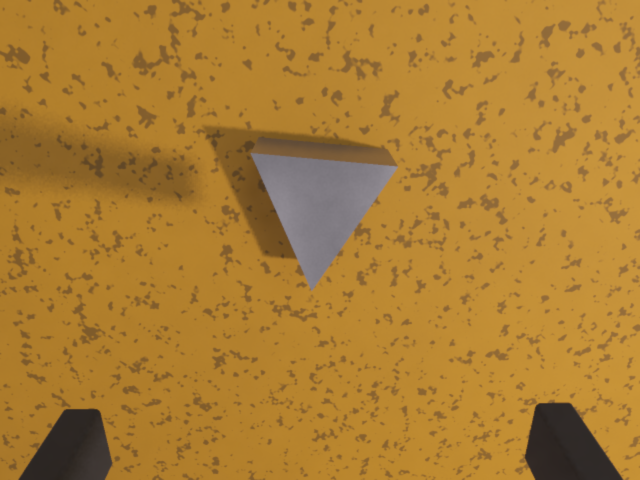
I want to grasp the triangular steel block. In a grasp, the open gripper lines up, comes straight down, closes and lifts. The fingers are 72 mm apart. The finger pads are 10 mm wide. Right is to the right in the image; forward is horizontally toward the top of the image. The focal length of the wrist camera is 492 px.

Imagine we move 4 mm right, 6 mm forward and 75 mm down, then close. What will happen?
The fingers miss it, and close on air.

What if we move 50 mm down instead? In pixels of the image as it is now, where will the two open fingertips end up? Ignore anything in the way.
(181, 292) and (452, 288)

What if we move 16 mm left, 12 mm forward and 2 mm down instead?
(4, 373) and (440, 368)

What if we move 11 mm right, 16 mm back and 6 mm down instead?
(192, 477) and (560, 472)
